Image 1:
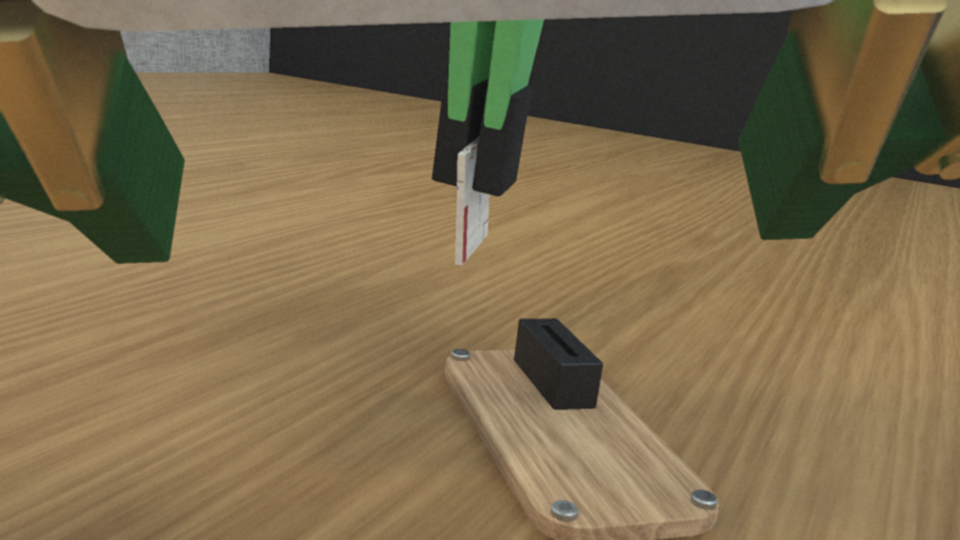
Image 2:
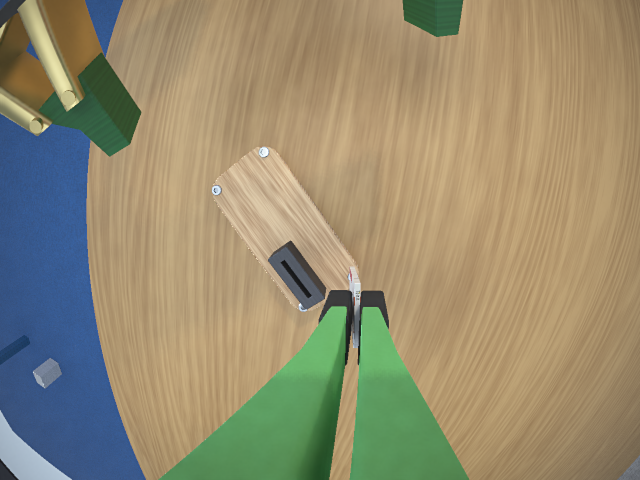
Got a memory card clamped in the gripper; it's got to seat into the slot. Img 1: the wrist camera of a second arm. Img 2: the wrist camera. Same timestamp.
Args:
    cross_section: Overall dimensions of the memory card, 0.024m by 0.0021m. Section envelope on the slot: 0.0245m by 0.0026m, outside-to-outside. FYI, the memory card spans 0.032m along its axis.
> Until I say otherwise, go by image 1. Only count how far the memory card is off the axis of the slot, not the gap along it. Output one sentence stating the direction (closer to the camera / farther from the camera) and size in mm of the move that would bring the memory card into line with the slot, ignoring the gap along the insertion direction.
Move it 3.5 mm closer to the camera.
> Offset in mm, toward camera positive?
-3.5 mm
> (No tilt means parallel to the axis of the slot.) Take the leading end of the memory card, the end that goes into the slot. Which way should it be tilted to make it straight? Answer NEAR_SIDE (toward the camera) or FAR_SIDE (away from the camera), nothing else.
NEAR_SIDE
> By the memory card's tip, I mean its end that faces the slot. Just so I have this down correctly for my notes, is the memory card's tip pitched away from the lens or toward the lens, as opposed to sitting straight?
Away
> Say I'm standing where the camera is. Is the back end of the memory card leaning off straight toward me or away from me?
Toward
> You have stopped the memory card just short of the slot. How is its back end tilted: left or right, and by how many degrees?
Left, 3°
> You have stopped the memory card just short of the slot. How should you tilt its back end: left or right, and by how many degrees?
Right, 3°
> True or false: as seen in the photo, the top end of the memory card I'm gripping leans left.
True
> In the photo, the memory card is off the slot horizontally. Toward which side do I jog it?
The right side
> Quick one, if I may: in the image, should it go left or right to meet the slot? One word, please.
right
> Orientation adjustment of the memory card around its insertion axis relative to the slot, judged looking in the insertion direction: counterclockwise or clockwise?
counterclockwise
